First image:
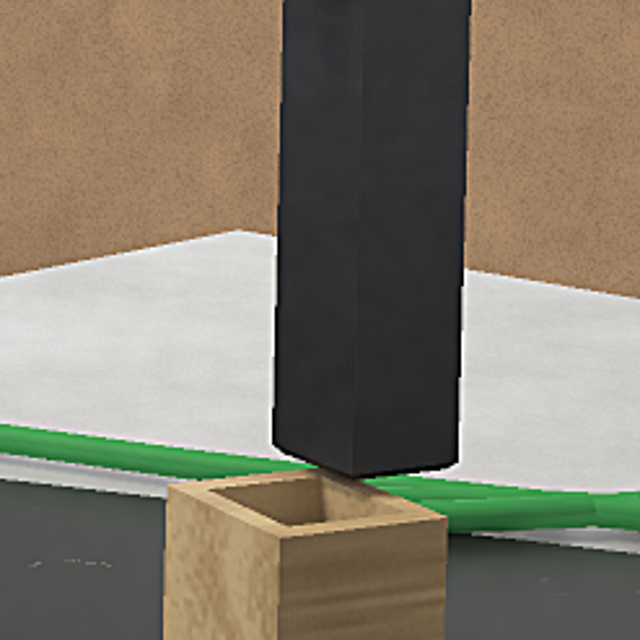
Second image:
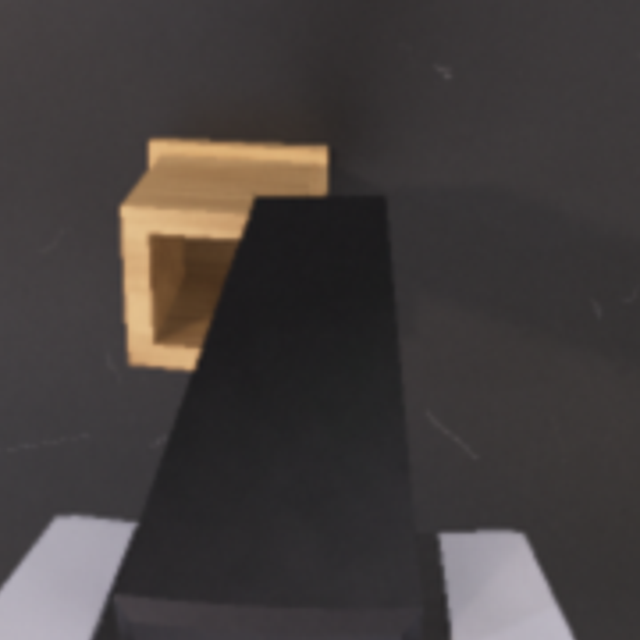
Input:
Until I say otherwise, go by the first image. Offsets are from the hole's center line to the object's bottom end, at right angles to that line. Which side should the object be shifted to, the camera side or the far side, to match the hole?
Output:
The camera side, 16.0 mm.
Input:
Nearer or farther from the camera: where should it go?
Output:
nearer
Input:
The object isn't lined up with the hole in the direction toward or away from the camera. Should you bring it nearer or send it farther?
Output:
Nearer
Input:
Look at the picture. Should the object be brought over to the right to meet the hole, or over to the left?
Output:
left
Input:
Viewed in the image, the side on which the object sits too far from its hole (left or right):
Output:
Right
